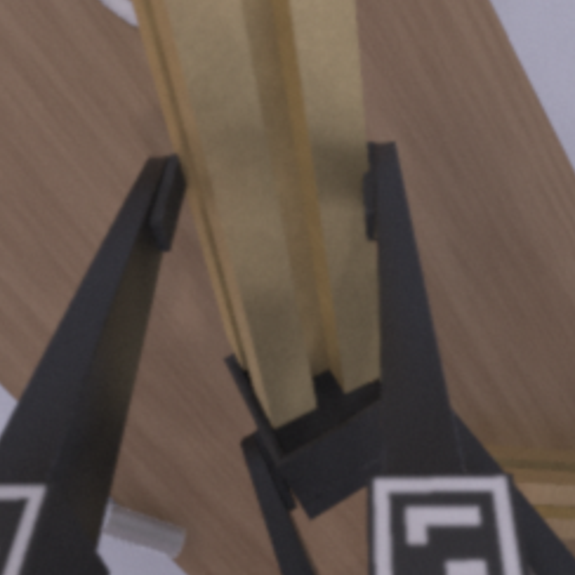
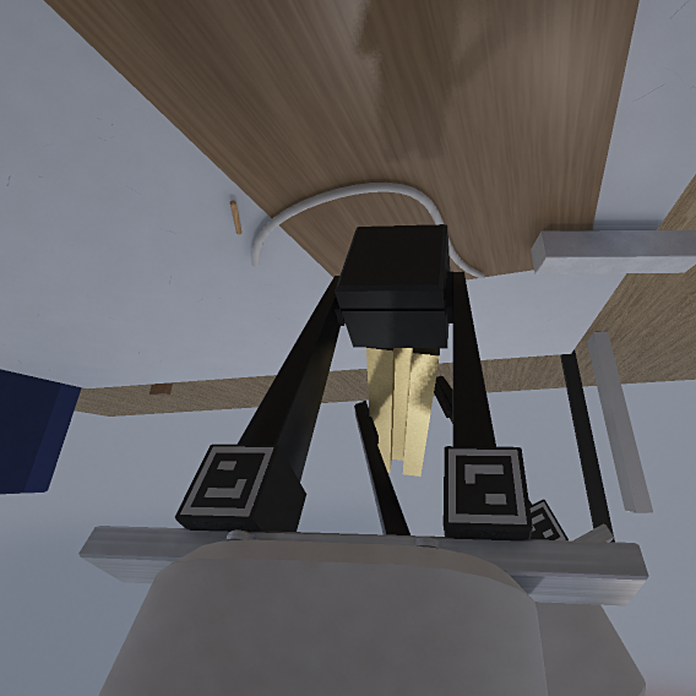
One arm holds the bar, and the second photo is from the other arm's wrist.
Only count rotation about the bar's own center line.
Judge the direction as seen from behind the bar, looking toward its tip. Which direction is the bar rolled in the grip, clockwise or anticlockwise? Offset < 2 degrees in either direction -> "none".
Anticlockwise
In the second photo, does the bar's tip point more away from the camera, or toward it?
Toward
